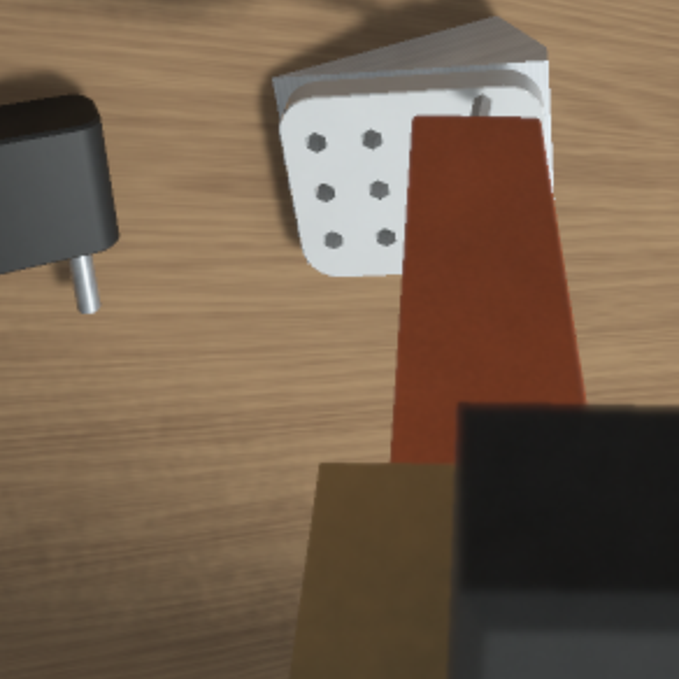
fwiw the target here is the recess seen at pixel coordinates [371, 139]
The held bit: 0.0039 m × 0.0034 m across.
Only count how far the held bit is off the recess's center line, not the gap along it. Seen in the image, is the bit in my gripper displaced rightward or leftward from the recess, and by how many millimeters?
Rightward, 21 mm

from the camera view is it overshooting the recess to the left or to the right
to the right

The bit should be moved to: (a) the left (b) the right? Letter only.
a

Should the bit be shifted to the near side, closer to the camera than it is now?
No

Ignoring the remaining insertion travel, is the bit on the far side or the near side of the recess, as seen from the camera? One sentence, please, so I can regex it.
It is on the near side.

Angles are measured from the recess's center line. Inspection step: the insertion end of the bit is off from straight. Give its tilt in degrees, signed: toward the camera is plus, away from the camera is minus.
-8°

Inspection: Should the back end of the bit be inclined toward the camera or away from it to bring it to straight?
The back end should be inclined 8° away from the camera.

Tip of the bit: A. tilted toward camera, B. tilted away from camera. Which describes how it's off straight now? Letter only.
B
